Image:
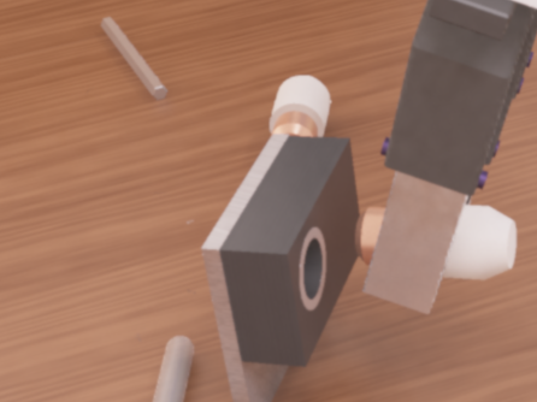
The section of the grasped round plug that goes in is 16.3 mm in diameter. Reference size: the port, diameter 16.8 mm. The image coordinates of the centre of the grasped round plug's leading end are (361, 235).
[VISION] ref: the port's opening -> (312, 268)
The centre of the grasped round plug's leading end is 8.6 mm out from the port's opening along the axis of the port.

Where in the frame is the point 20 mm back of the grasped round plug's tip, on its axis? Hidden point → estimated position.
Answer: (431, 239)

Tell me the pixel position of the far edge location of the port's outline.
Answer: (322, 269)

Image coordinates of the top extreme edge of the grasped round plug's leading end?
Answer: (362, 215)

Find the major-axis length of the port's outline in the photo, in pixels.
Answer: 62 px

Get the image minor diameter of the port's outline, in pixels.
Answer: 19 px

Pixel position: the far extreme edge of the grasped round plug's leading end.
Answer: (366, 236)

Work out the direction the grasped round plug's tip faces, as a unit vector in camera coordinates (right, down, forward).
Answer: [-0.97, -0.07, 0.22]

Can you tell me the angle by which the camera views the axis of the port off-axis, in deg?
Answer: 72°

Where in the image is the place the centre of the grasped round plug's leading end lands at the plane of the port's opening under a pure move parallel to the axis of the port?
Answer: (331, 233)

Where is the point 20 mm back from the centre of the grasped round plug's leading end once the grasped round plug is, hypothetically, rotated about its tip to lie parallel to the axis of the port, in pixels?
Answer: (431, 239)

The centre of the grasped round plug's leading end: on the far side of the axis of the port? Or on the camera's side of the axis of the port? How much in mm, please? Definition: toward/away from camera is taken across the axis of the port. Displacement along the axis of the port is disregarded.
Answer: far side, 15 mm

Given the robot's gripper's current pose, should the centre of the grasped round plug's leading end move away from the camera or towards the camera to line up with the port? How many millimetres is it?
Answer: towards, 15 mm
